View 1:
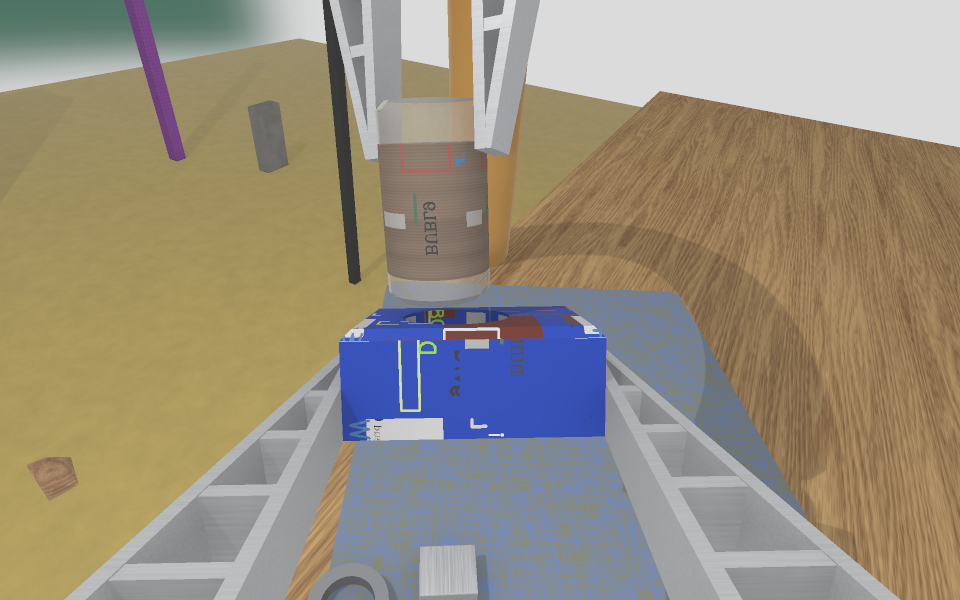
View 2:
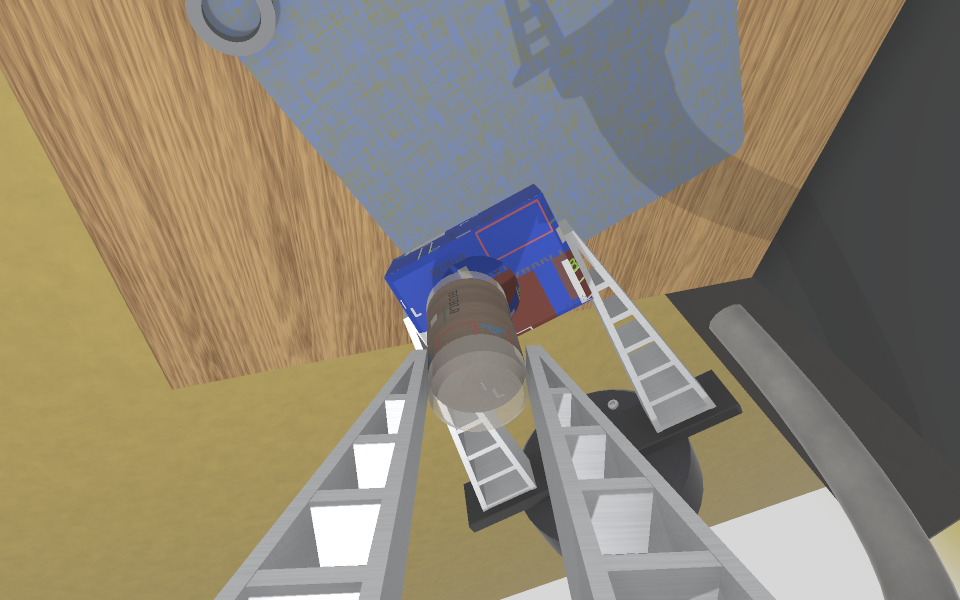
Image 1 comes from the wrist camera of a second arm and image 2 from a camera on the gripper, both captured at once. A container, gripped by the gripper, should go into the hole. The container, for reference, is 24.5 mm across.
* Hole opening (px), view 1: (456, 316)
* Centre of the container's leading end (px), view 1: (440, 294)
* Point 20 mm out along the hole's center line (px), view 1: (454, 233)
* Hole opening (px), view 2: (479, 295)
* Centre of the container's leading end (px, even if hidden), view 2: (466, 303)
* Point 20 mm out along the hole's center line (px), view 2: (480, 318)
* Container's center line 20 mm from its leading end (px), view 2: (471, 339)
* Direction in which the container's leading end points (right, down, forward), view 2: [-0.10, -0.49, 0.86]
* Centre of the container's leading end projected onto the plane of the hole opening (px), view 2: (466, 297)
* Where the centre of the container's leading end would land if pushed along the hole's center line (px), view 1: (440, 315)
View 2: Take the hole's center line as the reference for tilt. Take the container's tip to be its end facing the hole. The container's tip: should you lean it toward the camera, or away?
away
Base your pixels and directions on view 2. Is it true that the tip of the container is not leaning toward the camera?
No
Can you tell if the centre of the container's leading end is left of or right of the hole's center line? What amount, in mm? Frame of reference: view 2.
4.1 mm left
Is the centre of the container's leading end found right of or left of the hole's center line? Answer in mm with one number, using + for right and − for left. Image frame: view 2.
-4.1
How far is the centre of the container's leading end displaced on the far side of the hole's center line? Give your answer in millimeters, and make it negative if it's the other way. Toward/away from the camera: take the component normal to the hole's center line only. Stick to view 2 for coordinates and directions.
+0.7
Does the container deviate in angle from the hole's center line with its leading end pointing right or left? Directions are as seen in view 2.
Left
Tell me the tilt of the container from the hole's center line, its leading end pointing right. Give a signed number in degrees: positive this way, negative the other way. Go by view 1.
+1
